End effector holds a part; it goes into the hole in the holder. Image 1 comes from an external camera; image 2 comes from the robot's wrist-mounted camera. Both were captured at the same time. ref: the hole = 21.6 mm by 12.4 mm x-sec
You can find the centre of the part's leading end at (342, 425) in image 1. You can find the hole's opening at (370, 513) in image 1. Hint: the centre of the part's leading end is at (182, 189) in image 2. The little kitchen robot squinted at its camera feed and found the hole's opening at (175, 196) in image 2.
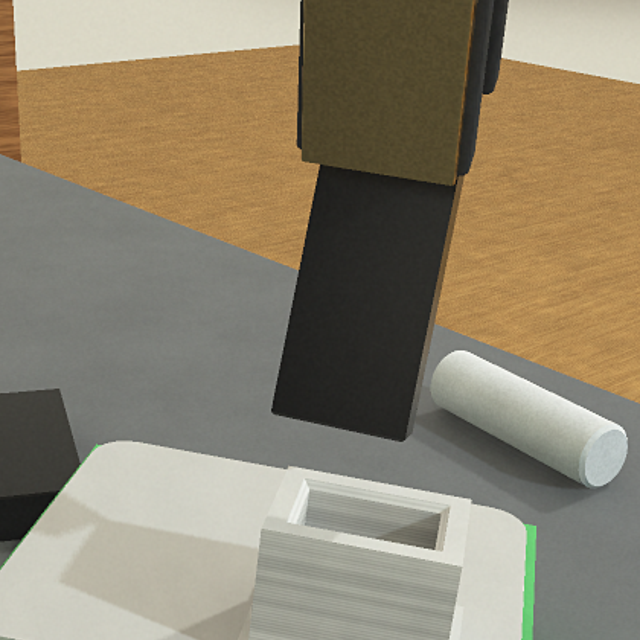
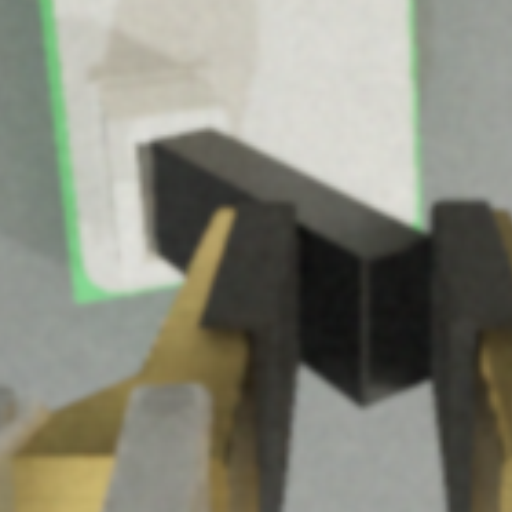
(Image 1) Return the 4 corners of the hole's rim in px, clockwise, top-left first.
(310, 482), (442, 507), (435, 546), (295, 519)
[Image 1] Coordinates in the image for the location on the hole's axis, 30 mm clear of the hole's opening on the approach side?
(397, 336)
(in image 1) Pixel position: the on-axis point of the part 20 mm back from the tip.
(368, 296)
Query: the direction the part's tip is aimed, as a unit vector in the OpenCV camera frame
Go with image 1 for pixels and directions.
[-0.20, 0.98, 0.04]
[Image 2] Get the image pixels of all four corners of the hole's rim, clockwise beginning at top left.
(134, 143), (204, 134), (214, 246), (146, 257)
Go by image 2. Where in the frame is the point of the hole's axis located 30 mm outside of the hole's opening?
(201, 261)
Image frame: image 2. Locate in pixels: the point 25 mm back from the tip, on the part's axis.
(260, 237)
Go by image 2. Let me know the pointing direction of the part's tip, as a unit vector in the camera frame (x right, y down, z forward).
[-0.60, -0.18, 0.78]
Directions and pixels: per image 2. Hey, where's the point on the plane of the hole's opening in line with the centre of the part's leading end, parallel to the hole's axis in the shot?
(171, 163)
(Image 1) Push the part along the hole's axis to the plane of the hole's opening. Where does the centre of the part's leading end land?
(331, 506)
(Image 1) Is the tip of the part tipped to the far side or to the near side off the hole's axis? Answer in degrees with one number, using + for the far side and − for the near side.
-19
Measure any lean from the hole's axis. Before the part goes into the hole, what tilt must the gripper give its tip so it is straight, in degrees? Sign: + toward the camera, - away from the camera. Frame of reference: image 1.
-19°
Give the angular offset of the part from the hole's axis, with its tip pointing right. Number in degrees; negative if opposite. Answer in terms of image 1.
-3
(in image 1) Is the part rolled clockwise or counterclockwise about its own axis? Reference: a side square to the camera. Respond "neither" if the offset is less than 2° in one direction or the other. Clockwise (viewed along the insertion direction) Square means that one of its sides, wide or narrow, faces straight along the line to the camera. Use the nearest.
Clockwise
